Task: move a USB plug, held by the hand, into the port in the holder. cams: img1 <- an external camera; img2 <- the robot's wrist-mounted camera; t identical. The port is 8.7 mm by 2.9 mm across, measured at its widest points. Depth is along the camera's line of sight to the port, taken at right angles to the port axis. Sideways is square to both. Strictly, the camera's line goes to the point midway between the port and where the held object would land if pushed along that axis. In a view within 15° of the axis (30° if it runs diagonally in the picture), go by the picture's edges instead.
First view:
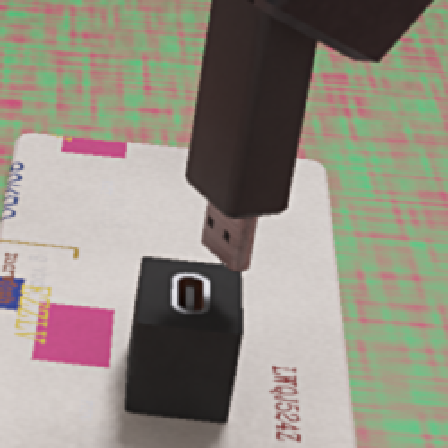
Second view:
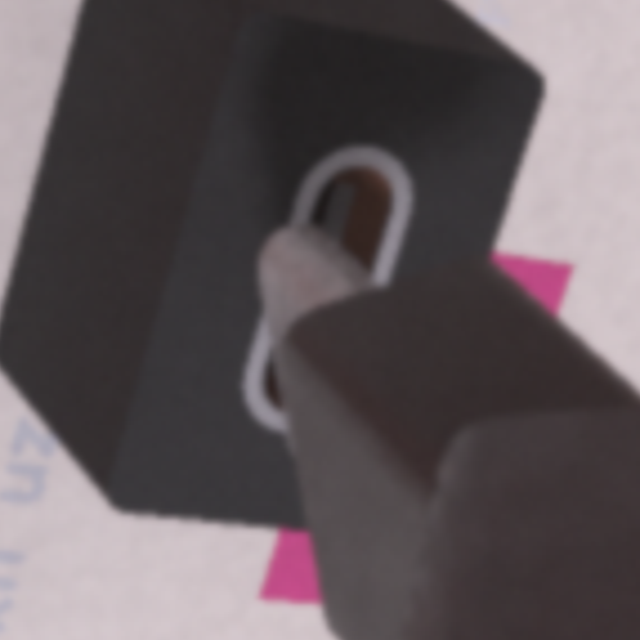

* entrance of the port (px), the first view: [190, 293]
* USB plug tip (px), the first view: [224, 256]
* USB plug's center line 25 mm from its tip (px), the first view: [262, 32]
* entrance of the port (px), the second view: [326, 291]
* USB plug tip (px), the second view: [308, 344]
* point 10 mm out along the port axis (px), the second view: [465, 428]
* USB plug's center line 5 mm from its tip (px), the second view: [377, 415]
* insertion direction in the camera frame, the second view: [-0.50, -0.54, 0.68]
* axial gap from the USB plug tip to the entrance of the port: 4.8 mm
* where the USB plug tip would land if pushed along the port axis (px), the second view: [245, 281]
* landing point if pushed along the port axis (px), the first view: [218, 296]
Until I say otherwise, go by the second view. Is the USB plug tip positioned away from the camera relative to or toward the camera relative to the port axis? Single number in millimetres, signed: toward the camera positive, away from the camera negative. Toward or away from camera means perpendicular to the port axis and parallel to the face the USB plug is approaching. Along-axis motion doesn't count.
2.4
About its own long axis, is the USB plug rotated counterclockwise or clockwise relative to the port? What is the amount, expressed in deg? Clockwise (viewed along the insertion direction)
counterclockwise, 27°
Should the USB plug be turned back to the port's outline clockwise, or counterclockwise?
clockwise
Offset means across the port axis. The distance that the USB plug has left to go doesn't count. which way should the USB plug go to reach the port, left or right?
right
